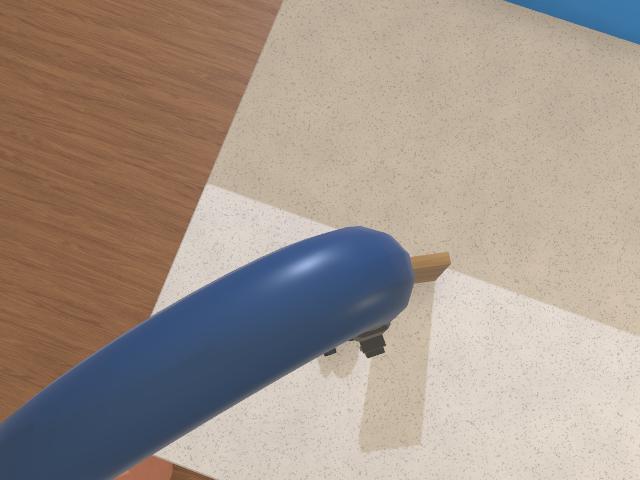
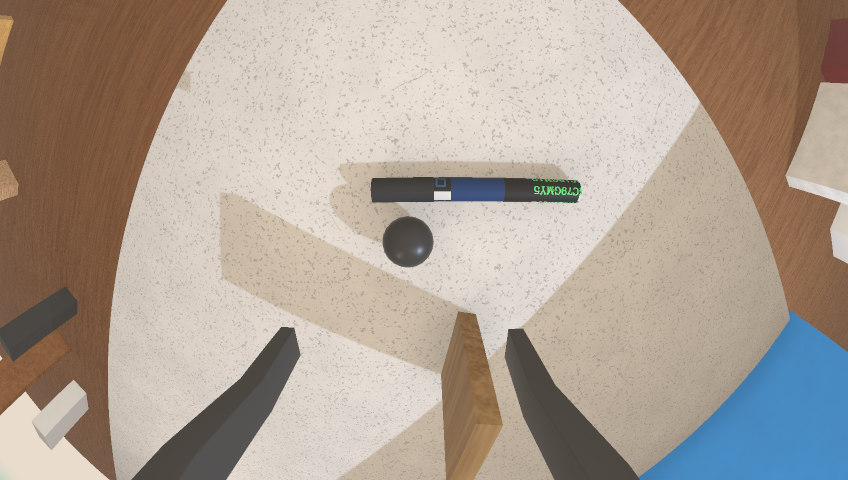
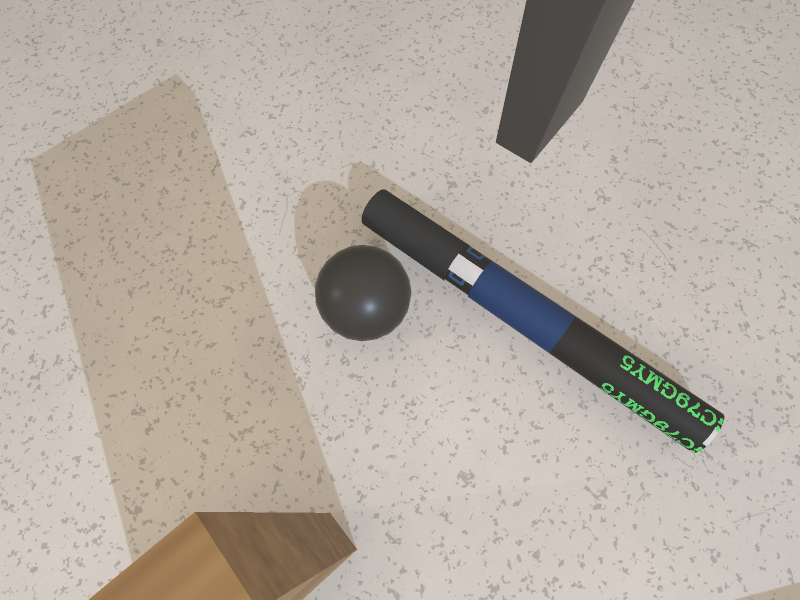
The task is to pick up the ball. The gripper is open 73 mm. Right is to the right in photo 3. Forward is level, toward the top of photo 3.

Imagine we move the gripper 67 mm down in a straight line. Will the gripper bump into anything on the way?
No
